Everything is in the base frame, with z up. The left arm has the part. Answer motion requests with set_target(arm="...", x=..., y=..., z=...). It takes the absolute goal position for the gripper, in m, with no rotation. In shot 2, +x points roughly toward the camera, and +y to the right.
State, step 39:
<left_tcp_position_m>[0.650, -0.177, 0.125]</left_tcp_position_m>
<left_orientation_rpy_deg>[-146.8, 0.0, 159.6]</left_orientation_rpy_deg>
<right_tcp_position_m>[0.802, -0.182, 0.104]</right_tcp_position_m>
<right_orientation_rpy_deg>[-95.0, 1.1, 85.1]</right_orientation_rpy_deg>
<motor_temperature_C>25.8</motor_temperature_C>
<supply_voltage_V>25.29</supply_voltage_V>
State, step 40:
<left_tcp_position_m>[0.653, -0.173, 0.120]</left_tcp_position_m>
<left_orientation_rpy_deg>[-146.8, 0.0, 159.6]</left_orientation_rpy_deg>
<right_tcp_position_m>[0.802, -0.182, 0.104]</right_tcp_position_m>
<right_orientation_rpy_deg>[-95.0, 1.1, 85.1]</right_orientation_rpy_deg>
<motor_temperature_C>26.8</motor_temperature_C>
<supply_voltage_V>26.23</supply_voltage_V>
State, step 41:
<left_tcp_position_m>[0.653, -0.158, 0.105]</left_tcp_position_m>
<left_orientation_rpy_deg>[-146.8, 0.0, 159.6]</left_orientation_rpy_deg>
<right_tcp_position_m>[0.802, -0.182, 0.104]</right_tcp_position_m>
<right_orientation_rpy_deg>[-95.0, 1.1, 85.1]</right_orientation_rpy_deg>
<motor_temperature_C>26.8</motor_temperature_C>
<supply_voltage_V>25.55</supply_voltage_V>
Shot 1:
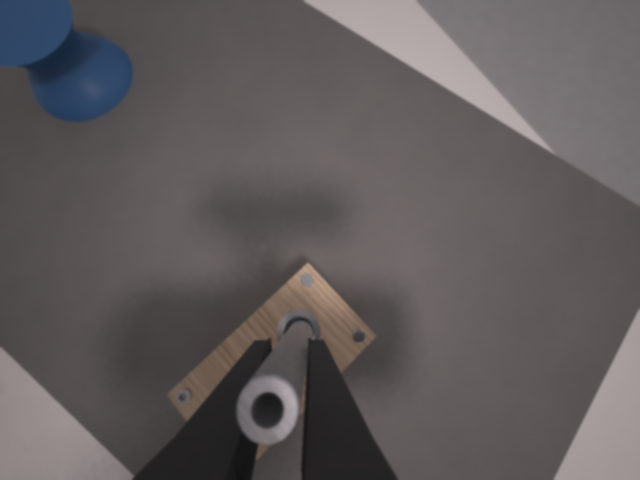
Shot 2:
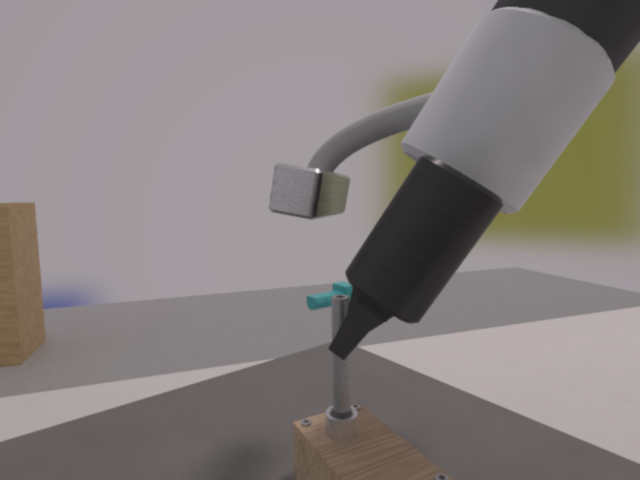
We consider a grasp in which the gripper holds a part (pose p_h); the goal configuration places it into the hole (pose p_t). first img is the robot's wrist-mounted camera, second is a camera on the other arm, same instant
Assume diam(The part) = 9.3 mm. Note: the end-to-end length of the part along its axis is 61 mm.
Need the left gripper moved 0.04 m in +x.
set_target(arm="left", x=0.693, y=-0.158, z=0.105)
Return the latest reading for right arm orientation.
[-95.0, 1.1, 85.1]
